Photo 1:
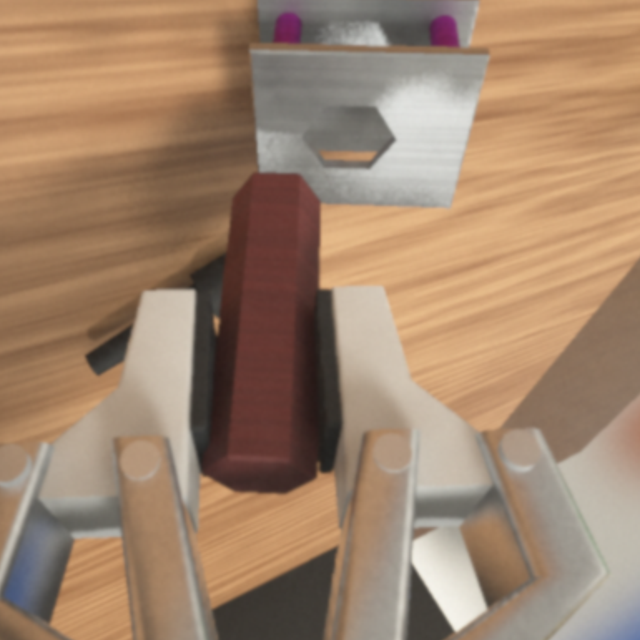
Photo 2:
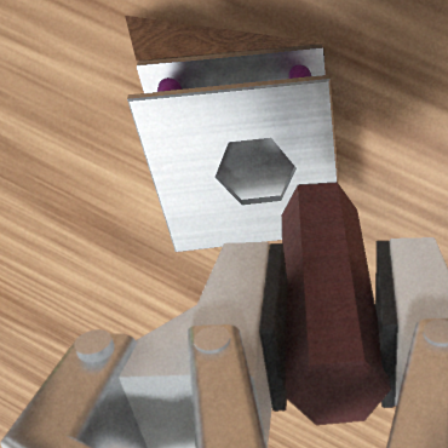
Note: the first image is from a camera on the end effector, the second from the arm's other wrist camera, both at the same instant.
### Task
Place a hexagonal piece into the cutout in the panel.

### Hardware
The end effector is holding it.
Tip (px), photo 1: (276, 197)
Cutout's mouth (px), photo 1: (349, 138)
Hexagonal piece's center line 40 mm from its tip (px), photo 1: (263, 416)
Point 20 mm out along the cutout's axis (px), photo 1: (347, 220)
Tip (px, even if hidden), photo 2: (319, 211)
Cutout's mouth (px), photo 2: (255, 172)
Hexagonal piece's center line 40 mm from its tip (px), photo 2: (334, 354)
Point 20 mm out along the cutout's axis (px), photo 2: (257, 226)
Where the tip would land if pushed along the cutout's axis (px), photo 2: (313, 169)
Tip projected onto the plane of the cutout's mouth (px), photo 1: (283, 133)
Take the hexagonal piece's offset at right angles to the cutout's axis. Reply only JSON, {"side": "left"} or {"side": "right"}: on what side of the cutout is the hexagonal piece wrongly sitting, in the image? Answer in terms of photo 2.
{"side": "right"}
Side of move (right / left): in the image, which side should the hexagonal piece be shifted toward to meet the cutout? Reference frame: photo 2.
Left
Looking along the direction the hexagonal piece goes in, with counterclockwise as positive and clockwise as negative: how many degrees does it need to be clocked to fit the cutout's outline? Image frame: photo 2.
2°
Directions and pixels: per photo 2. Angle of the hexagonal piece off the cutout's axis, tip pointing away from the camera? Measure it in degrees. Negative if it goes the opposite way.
1
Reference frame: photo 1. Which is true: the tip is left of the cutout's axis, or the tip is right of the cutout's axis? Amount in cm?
Left, 1.2 cm
